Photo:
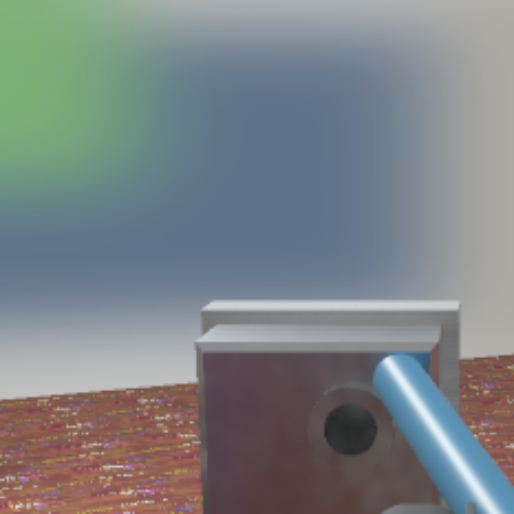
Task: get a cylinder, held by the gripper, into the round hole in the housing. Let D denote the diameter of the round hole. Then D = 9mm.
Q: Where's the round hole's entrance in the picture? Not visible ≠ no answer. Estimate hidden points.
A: (350, 429)

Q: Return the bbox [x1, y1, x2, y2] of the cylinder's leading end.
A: [378, 358, 414, 394]

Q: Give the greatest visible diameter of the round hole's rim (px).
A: 53 px

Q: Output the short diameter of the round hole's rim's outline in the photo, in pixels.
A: 51 px

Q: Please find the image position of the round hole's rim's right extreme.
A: (377, 429)

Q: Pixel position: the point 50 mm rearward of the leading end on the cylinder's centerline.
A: (480, 496)

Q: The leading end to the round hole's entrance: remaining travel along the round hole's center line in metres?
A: Can't tell exactly from nearly end-on: about 0.000 to 0.010 m. A side view would help.

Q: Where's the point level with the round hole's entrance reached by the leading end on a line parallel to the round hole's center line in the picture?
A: (397, 373)

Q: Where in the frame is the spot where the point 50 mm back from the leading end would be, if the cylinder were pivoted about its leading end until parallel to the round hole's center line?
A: (369, 450)

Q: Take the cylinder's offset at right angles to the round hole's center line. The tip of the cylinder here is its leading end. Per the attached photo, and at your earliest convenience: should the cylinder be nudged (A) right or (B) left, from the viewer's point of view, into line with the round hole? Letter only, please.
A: B

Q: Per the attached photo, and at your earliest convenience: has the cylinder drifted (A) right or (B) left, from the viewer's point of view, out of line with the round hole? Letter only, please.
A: A

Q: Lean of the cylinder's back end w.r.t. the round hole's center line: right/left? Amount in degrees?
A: right, 17°

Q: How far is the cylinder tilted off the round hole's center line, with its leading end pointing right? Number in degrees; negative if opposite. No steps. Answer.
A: -17

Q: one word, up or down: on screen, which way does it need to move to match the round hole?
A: down

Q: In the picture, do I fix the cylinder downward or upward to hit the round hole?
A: Fix it downward in the picture.

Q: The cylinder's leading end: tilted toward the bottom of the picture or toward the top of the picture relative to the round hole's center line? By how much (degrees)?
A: up, 8°
